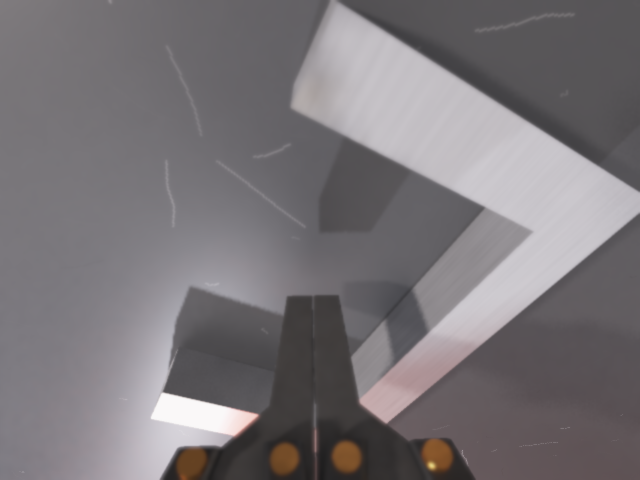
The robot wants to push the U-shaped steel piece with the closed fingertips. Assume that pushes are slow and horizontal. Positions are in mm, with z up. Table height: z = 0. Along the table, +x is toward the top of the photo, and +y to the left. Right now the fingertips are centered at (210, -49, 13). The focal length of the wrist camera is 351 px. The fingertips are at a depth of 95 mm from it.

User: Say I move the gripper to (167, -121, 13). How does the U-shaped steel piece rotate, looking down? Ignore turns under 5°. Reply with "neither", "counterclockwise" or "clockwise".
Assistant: neither
